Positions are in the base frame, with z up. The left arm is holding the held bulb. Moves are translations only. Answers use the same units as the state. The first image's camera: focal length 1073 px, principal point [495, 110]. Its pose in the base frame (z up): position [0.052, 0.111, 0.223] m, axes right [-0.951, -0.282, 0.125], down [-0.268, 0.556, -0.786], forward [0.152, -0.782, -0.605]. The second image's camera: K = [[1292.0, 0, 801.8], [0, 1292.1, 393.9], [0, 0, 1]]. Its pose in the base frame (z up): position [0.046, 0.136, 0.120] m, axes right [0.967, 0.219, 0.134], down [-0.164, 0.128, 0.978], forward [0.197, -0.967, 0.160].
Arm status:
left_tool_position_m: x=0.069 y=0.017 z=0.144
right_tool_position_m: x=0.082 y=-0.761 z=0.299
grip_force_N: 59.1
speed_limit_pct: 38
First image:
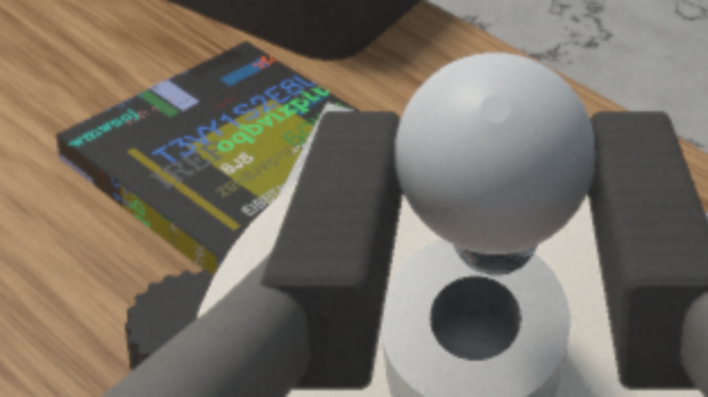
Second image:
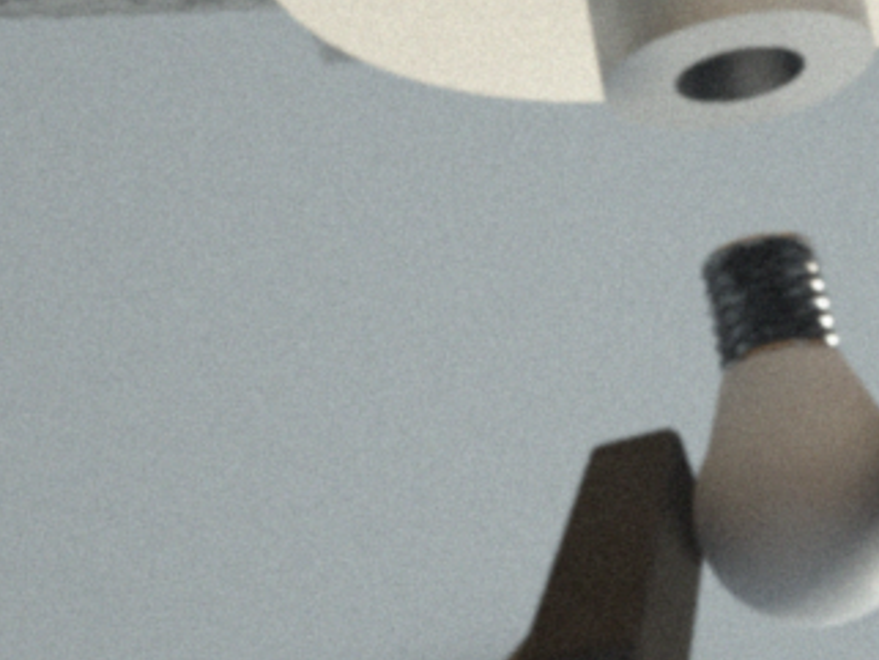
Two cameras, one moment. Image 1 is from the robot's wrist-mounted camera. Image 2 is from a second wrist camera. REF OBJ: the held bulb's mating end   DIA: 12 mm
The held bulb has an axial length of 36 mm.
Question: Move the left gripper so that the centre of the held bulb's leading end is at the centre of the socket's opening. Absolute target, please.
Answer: x=0.070 y=0.016 z=0.127
